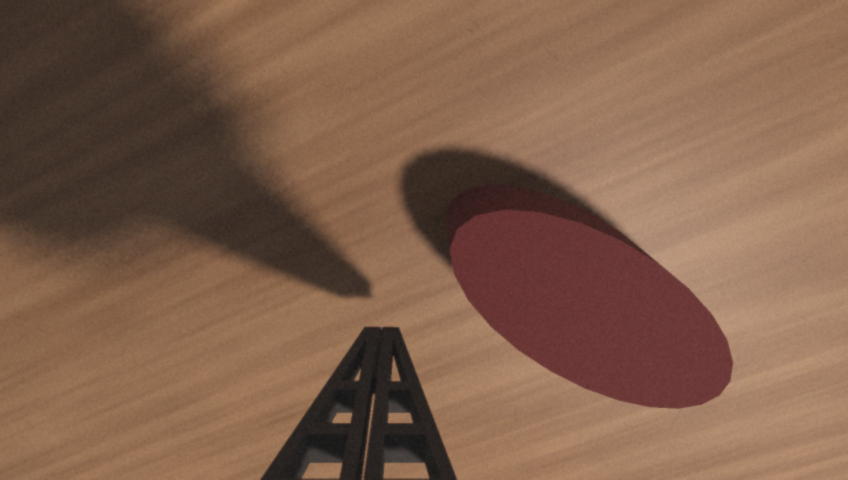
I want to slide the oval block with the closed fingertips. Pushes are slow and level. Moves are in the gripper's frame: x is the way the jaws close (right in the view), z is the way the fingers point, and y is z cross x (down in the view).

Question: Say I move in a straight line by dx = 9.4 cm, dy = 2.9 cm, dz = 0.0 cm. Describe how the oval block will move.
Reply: It slides along with almost no turn.

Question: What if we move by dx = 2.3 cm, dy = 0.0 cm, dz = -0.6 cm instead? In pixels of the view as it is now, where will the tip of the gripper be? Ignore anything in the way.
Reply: [458, 346]

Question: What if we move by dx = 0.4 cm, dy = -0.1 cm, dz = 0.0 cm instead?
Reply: [394, 332]
